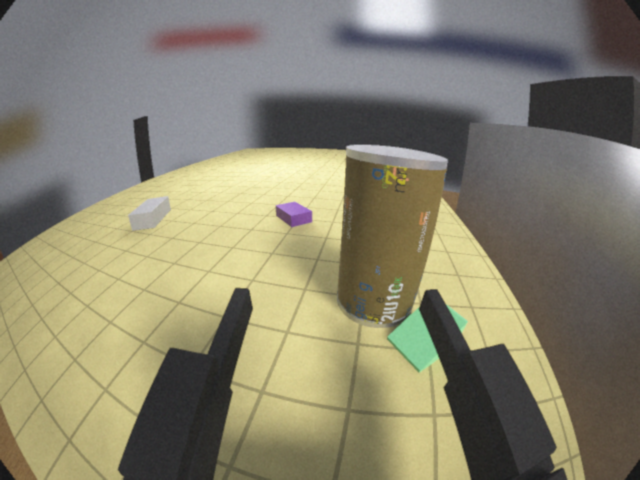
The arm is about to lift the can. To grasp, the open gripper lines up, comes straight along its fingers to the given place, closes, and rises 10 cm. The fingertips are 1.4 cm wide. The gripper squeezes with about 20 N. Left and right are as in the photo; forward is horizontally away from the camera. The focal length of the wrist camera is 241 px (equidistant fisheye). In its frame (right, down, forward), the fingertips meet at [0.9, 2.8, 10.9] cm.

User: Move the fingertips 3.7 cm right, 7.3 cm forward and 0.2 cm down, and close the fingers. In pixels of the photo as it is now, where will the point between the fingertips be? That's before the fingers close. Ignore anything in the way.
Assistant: [381, 235]

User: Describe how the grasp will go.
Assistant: It's held firmly, and lifts cleanly.
